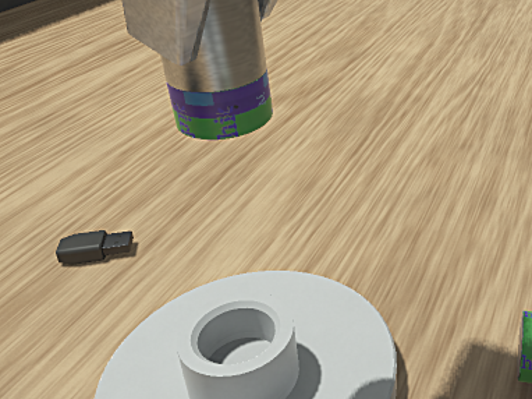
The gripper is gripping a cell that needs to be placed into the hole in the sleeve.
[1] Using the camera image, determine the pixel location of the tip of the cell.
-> (225, 117)
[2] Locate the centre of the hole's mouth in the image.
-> (236, 330)
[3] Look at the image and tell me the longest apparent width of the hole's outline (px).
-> 80 px
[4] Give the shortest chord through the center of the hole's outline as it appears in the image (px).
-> 53 px
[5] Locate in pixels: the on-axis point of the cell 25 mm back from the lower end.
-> (209, 30)
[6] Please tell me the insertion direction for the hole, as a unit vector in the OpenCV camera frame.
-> [0.00, 0.87, 0.49]
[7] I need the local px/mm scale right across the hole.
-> 3.0
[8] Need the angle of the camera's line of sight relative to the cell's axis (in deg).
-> 64 degrees
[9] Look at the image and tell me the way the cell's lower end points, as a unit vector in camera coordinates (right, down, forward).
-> [0.01, 0.86, 0.51]
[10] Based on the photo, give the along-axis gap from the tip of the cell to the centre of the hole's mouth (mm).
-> 83.2 mm
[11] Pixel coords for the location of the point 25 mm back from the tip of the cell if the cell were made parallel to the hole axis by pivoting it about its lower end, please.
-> (211, 30)
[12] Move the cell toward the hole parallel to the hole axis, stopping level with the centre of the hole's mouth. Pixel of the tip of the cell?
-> (260, 337)
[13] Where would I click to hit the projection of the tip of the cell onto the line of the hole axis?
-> (195, 113)
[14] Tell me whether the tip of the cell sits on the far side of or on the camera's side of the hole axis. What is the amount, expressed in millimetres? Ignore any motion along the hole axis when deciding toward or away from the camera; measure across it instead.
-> camera's side, 5.9 mm
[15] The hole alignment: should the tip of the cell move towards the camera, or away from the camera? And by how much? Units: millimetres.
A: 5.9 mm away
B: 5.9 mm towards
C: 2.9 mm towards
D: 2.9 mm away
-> A
